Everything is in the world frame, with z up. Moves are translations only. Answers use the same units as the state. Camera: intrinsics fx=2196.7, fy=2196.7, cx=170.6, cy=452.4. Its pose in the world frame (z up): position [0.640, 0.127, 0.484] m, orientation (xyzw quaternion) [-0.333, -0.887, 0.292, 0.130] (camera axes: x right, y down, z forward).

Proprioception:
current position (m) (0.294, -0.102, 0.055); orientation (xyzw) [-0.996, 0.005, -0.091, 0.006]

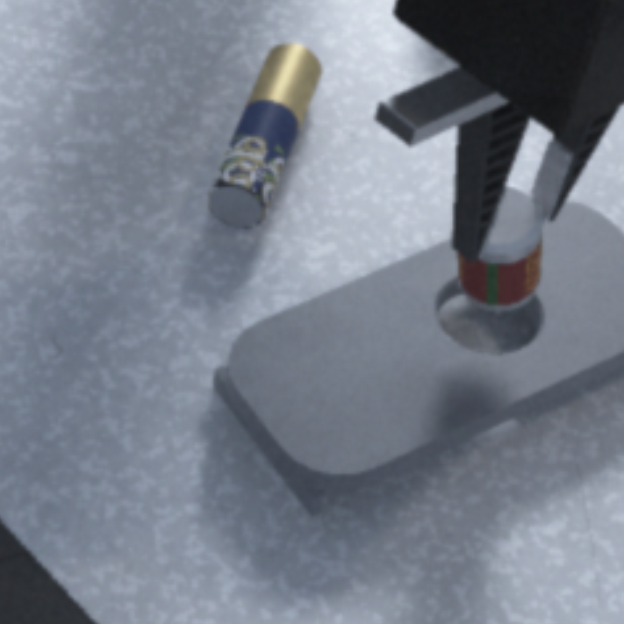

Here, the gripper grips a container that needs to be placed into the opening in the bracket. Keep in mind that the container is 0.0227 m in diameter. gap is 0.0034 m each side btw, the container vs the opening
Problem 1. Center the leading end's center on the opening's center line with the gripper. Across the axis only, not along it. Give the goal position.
(0.294, -0.103, 0.055)

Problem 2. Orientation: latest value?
[-0.996, 0.005, -0.091, 0.006]
